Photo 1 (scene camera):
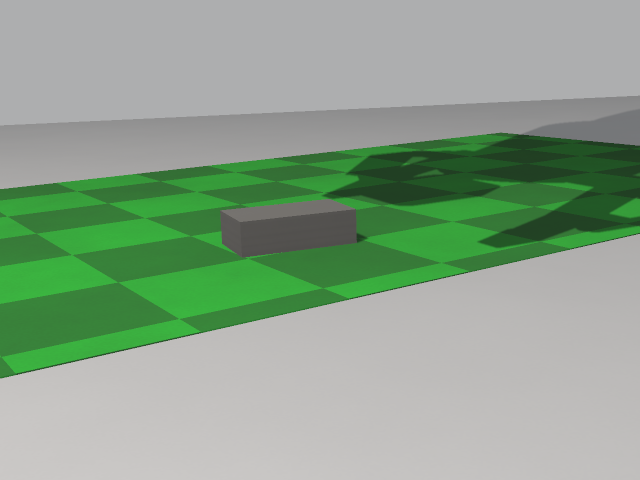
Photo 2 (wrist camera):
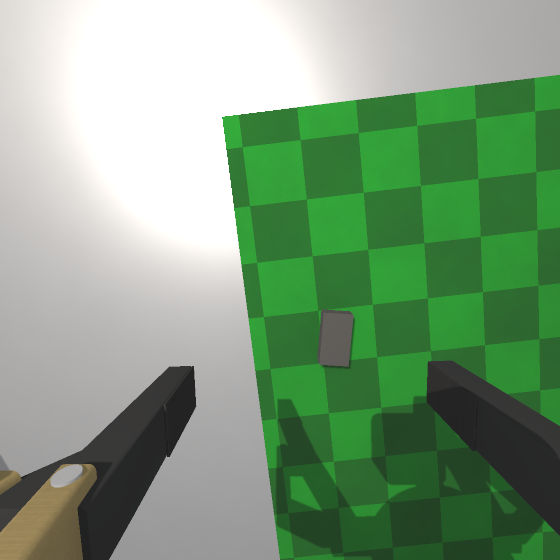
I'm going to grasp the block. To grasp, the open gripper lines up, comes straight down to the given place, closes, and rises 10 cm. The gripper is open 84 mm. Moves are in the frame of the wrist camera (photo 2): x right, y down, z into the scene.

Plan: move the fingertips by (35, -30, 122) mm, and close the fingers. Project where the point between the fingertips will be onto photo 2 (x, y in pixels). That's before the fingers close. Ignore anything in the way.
(338, 289)

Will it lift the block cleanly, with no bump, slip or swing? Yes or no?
No

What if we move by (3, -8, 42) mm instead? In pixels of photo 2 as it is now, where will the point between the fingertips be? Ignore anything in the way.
(308, 338)

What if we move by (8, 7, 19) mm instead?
(323, 385)

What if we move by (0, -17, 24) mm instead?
(305, 326)

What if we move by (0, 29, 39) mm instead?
(302, 413)

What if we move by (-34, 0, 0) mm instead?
(218, 384)

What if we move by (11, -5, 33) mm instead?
(325, 349)

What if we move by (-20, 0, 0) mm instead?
(254, 384)
